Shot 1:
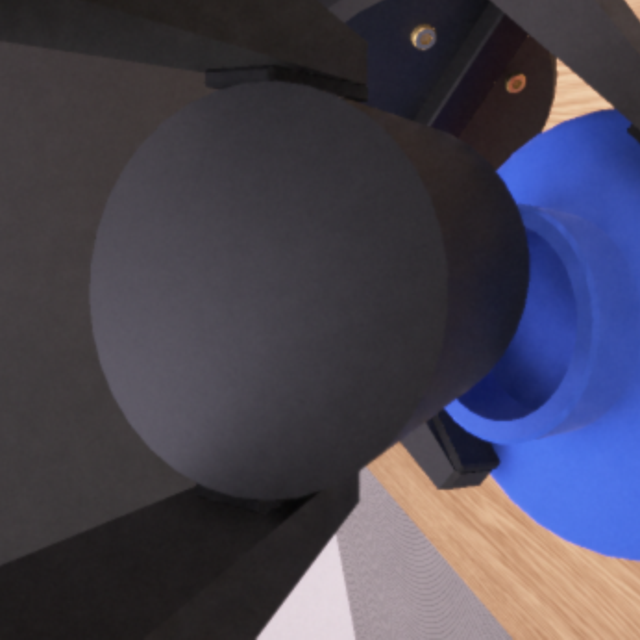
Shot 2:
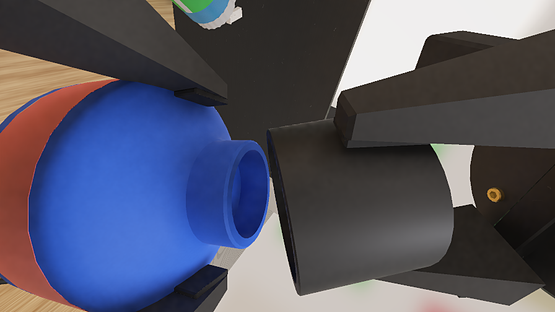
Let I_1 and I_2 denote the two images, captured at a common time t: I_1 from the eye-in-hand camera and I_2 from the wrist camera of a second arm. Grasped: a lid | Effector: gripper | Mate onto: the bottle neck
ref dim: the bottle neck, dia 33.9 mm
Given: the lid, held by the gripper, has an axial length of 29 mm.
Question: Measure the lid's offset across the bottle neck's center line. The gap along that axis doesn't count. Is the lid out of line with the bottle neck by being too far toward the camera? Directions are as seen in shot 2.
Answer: Yes
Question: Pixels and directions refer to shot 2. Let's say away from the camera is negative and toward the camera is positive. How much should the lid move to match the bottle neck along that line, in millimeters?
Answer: -10.8 mm
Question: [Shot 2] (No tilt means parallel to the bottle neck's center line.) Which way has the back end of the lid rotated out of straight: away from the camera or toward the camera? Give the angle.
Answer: Away from the camera, 20°
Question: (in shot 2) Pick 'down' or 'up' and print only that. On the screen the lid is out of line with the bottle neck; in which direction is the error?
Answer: down
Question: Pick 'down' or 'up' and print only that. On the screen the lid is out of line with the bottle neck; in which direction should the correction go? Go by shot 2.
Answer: up
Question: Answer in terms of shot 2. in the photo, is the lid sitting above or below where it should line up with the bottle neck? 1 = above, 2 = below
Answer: 2
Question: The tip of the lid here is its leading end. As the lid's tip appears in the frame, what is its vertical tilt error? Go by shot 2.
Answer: Tip tilted down
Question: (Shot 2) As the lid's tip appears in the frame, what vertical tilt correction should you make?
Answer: Tip tilted up
